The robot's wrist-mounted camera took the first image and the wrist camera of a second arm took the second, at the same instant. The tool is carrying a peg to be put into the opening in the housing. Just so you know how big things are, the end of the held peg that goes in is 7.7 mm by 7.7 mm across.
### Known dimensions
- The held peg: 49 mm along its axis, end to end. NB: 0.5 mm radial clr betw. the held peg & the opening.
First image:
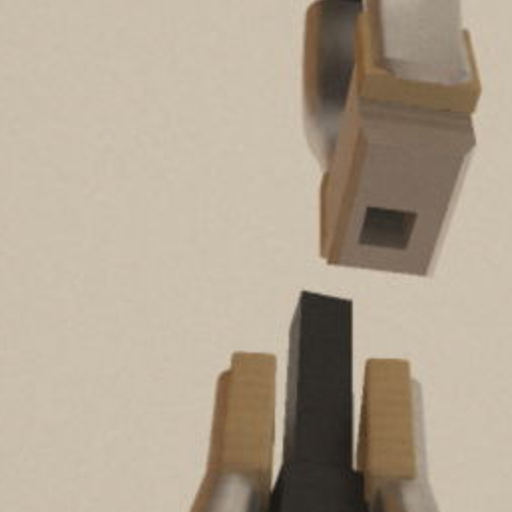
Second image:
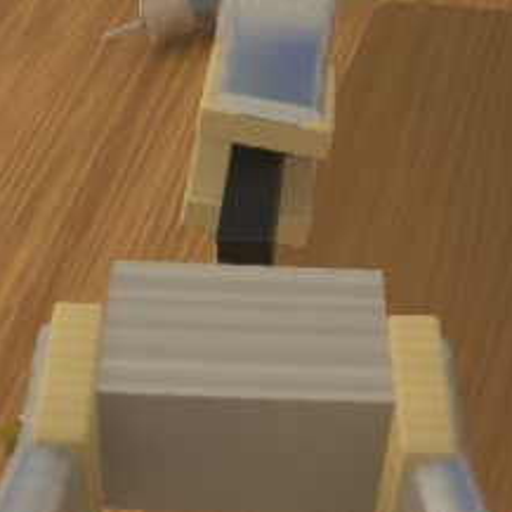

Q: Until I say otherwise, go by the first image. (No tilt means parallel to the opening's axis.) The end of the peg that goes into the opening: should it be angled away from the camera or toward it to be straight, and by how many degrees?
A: Toward the camera, 4.7°

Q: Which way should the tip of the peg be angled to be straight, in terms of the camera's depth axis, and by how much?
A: Toward the camera, 4.7°

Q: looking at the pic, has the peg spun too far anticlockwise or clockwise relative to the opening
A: clockwise

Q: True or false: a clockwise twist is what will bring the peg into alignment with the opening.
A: False

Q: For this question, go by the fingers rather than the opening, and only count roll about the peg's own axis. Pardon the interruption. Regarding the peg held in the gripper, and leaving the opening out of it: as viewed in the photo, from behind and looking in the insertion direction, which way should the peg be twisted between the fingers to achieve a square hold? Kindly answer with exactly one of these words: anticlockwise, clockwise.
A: anticlockwise

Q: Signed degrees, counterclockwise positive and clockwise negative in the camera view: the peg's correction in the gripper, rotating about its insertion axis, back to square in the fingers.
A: 11.6°

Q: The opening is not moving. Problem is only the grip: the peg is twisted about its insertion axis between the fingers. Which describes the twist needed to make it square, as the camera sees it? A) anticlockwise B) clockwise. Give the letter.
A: A

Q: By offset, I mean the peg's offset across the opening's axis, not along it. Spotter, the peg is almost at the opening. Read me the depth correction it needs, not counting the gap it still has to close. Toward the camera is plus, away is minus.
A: -6 mm

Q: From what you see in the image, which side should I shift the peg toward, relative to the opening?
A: The right

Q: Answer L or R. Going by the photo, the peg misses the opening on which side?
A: L

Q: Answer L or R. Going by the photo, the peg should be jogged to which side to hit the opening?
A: R
